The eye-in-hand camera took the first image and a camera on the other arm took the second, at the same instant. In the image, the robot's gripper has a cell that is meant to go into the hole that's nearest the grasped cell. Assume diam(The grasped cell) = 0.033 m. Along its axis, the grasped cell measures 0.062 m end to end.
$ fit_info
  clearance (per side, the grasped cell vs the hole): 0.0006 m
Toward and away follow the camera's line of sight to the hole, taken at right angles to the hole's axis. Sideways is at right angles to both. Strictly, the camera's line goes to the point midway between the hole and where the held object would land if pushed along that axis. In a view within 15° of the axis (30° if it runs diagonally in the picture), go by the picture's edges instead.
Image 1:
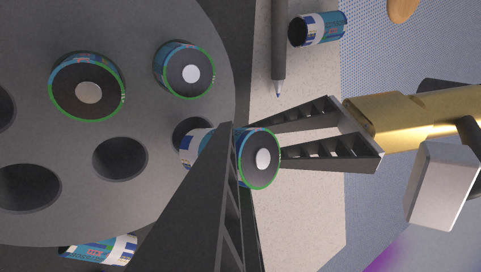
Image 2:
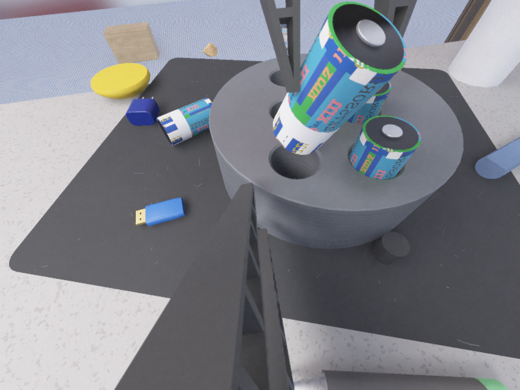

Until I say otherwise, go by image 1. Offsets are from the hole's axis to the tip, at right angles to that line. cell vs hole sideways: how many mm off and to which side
2.9 mm, left
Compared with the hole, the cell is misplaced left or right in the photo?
Left
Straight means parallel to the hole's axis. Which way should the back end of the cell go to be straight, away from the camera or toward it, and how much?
Away from the camera, 9 degrees.
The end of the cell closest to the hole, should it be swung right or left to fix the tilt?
It should be swung right.
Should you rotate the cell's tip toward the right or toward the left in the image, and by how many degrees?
Toward the right, 22°
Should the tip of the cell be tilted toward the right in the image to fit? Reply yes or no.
yes
